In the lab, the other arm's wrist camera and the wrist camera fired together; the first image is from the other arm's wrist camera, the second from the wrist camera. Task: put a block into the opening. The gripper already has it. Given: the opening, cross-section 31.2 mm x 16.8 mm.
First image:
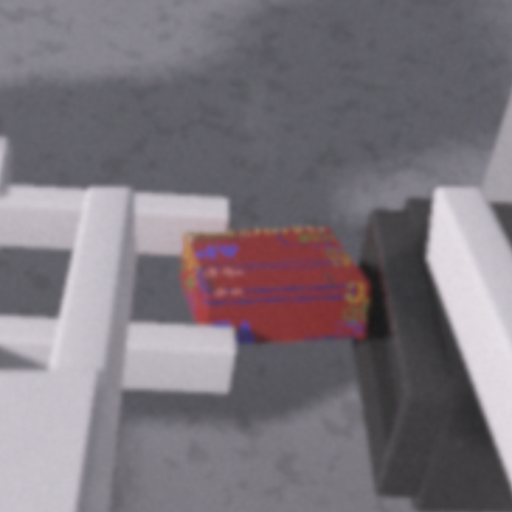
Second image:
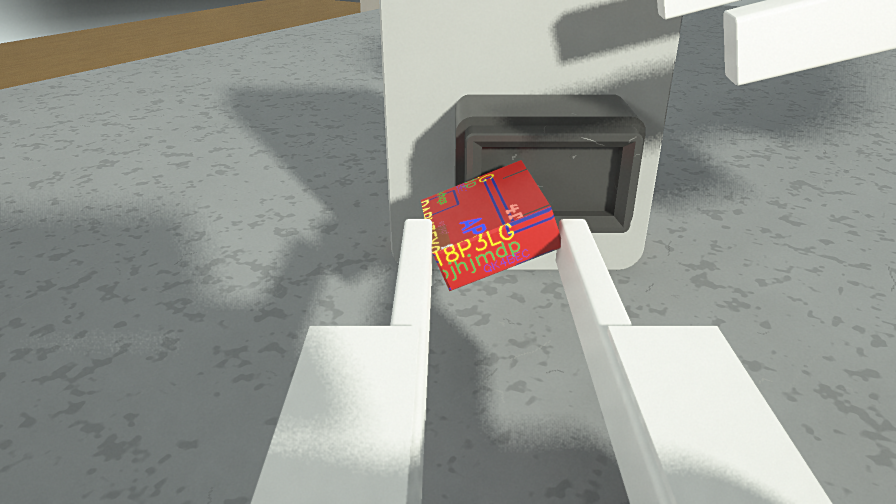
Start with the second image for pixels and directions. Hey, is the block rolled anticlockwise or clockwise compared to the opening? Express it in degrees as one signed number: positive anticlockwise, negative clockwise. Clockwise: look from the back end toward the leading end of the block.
+20.6
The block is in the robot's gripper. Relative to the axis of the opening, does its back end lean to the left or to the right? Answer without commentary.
Right
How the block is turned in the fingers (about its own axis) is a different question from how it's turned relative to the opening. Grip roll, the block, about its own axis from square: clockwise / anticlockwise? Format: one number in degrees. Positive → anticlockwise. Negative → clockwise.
+20.6
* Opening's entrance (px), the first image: (373,347)
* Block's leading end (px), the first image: (347,279)
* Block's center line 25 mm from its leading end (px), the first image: (195,286)
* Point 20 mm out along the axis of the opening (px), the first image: (240,342)
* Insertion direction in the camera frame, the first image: [1.00, 0.04, 0.06]
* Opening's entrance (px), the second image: (550,185)
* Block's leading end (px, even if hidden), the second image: (477,197)
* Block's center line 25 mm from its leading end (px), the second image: (498,249)
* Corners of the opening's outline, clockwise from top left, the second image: (482,150), (625,150), (615,219), (480,219)
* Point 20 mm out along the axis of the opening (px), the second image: (565,225)
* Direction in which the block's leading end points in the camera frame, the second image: [-0.13, -0.47, 0.87]
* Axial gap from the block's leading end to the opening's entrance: 1.7 mm
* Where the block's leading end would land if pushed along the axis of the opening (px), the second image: (476,194)
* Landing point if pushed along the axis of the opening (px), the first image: (357,280)
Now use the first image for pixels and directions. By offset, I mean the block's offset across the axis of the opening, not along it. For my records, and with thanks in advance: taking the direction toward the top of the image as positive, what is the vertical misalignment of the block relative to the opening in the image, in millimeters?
+10.4 mm
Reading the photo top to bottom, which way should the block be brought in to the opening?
Toward the bottom
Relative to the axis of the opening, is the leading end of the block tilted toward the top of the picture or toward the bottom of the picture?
Up
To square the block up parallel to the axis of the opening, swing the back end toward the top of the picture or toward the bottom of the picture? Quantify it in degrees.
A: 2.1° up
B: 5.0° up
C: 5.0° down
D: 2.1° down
B
